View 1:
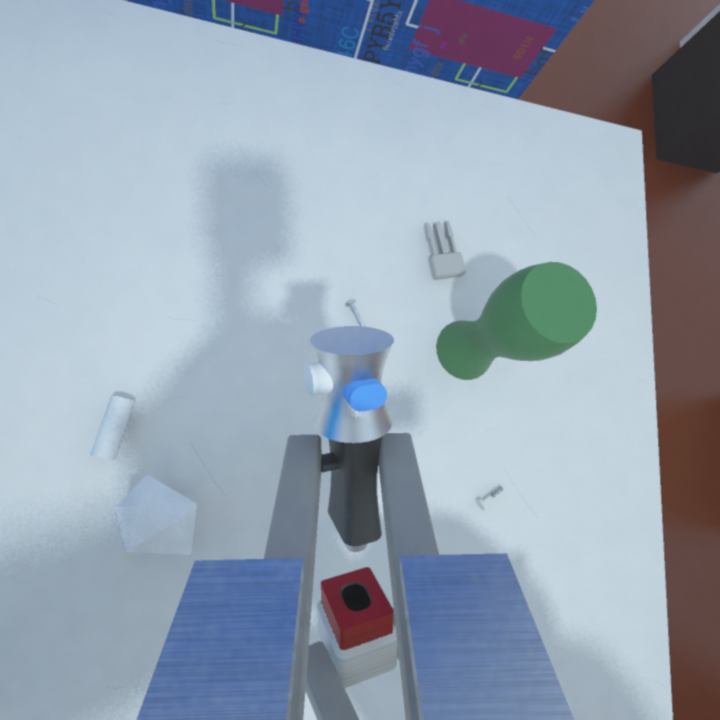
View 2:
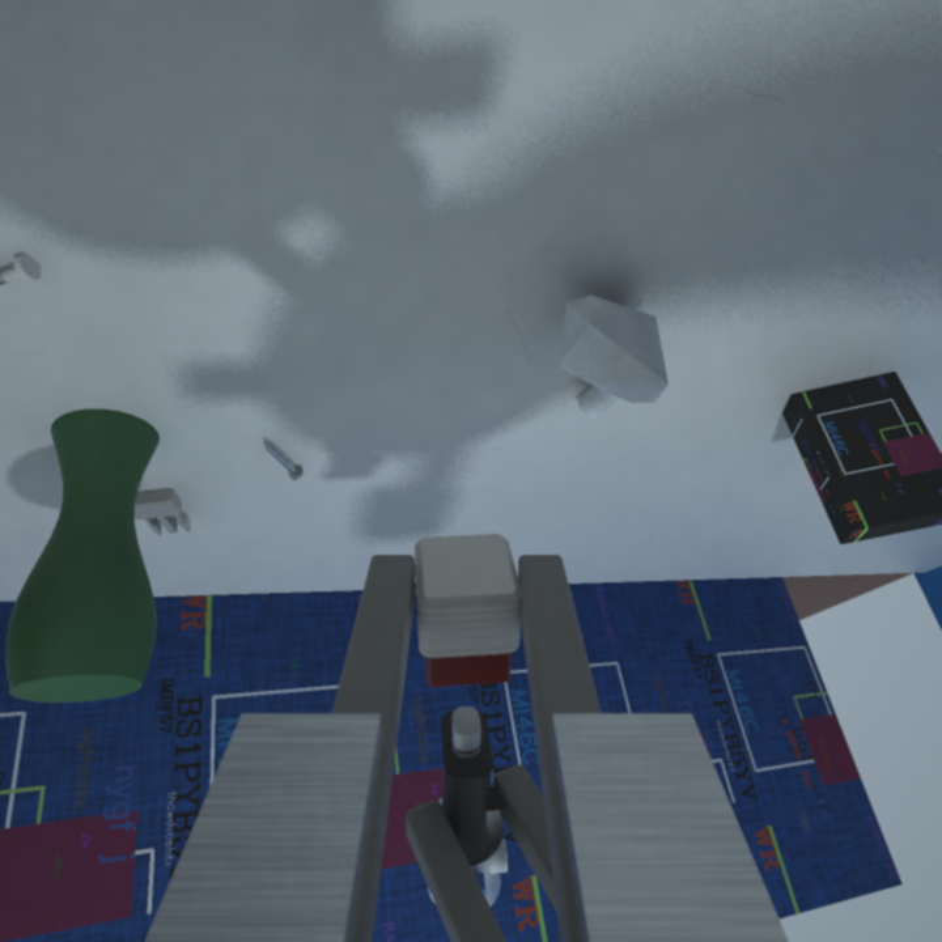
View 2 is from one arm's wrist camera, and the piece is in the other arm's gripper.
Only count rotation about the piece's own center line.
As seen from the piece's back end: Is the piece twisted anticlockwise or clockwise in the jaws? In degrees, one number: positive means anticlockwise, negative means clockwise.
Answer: 20
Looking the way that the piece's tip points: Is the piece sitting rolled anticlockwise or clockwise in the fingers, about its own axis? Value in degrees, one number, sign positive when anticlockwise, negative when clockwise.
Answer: 20
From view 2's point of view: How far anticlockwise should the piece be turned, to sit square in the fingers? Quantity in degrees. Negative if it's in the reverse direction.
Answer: 20
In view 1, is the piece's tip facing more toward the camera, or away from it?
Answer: away
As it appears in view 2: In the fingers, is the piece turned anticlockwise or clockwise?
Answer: clockwise
